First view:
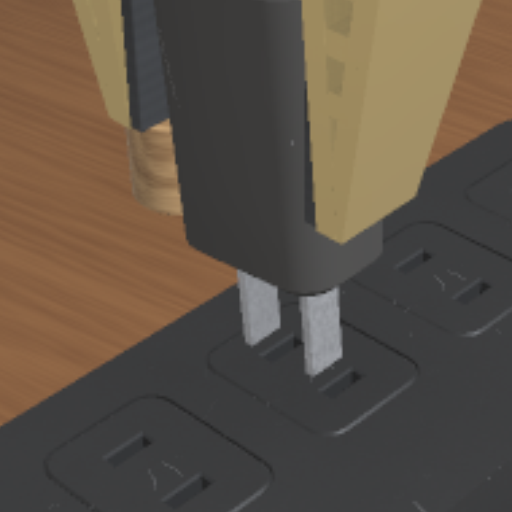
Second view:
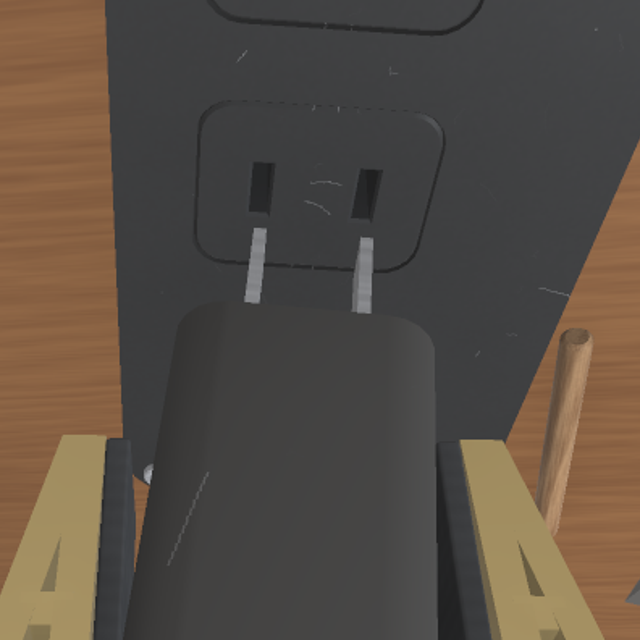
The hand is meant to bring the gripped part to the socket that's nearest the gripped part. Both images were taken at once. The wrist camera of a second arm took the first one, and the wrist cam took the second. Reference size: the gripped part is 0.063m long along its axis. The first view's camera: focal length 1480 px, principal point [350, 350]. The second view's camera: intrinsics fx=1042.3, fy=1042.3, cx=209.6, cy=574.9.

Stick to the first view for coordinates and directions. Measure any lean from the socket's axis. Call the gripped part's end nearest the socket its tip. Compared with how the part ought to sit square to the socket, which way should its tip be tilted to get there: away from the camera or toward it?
Away from the camera
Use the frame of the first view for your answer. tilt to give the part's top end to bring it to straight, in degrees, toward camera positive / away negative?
+3°
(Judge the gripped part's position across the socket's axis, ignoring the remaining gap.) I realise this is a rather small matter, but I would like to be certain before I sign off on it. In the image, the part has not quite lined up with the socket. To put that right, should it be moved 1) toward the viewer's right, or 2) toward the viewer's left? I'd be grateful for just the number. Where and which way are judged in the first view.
1
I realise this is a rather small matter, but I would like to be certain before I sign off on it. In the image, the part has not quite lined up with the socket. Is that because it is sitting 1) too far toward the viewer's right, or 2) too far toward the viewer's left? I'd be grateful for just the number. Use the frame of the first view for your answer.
2
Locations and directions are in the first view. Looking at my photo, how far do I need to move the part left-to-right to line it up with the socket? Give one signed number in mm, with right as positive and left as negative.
+2.8 mm
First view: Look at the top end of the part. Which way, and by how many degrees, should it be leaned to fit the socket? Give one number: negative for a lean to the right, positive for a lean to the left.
-3°
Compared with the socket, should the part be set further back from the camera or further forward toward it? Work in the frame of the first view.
Further back
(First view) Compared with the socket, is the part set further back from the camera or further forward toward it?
Further forward
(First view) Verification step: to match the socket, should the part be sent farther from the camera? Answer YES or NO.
YES
